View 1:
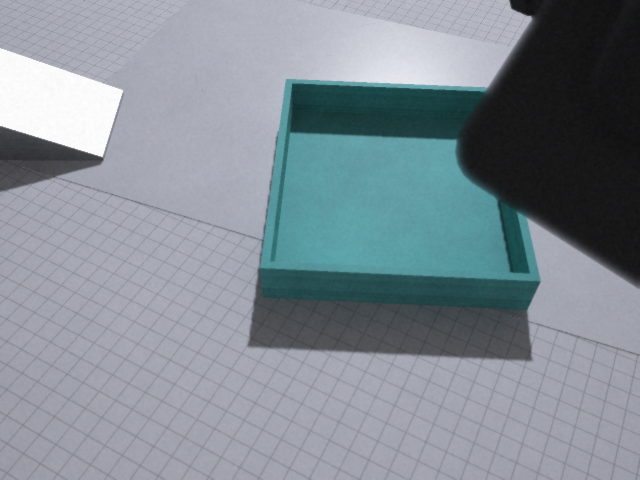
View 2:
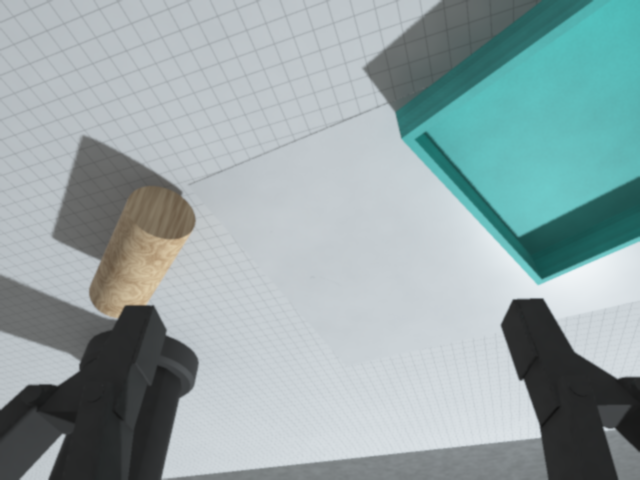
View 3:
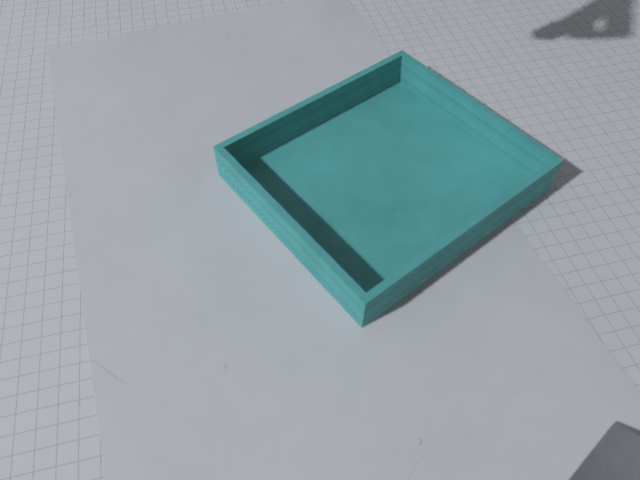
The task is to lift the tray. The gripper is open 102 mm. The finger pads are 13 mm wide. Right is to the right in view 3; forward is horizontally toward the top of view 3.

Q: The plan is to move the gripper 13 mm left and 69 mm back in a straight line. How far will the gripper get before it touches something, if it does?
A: All the way
